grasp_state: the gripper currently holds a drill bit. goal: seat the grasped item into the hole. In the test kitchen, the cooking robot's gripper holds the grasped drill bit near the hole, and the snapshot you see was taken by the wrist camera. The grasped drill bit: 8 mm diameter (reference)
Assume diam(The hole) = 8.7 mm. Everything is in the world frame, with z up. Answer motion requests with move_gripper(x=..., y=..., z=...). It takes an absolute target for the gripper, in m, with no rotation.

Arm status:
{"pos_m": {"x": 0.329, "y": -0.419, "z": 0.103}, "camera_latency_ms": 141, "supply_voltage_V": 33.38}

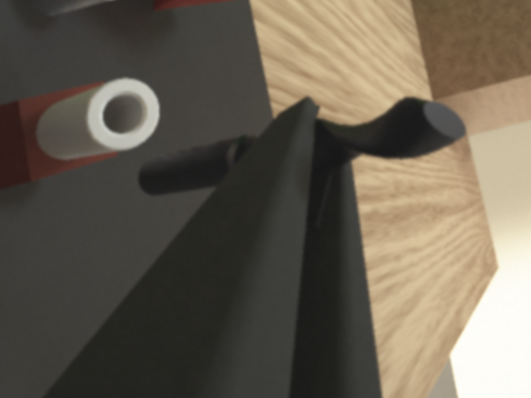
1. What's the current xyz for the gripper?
{"x": 0.329, "y": -0.419, "z": 0.103}
